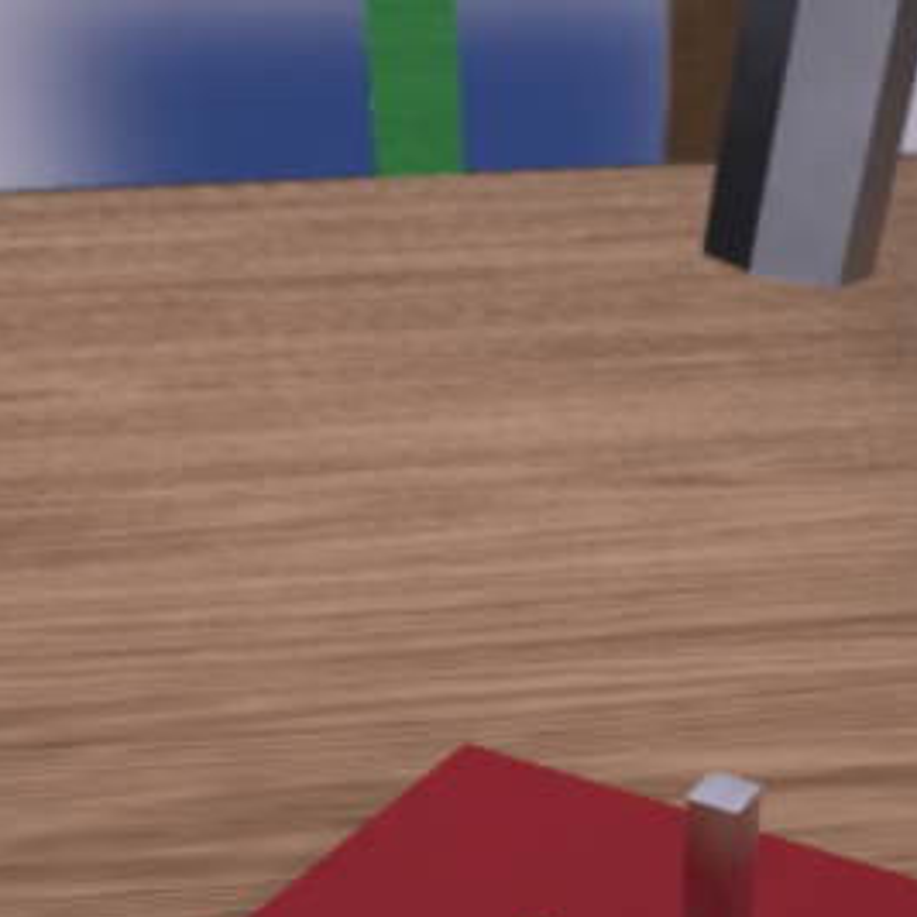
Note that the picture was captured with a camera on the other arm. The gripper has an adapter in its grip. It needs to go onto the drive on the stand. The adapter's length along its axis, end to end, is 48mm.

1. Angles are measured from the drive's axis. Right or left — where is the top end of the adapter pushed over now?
It is pushed over to the right.
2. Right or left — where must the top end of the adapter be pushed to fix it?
It must be pushed to the left.
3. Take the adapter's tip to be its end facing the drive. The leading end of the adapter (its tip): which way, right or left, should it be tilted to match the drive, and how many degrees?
Right, 7.8°
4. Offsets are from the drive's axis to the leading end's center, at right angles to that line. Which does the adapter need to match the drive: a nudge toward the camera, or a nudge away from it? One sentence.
It needs a nudge away from the camera.
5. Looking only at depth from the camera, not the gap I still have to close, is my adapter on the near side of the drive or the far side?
It's on the near side.
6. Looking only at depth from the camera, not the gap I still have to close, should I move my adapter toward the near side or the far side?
Toward the far side.
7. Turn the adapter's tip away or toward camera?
away
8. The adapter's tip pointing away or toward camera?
toward
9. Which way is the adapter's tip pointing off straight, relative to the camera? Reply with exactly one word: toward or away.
toward
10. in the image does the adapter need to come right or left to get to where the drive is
left
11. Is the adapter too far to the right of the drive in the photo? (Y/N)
Y
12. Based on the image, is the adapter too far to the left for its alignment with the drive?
No
